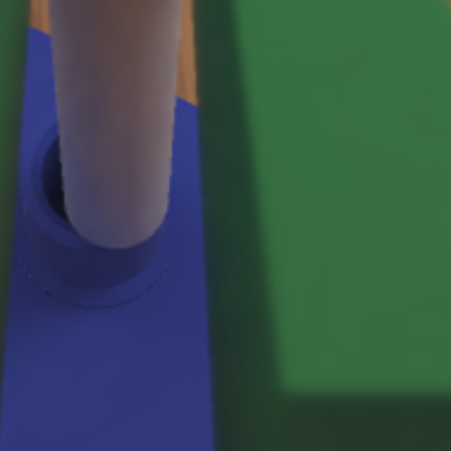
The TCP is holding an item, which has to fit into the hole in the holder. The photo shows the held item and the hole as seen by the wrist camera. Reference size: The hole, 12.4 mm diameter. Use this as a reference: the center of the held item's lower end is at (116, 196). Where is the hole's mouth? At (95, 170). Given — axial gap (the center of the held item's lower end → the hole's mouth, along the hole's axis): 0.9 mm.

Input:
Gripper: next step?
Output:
Tilt the item's tail end 8° towards the camera, pivoting on its leading end. Shift the item 2.4 mm left and 3.2 mm away from the camera. Then push it straight in.

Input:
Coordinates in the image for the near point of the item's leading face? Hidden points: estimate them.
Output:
(116, 248)

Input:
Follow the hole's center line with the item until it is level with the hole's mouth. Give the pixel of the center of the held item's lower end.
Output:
(116, 199)

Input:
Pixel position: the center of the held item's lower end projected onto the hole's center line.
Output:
(95, 167)
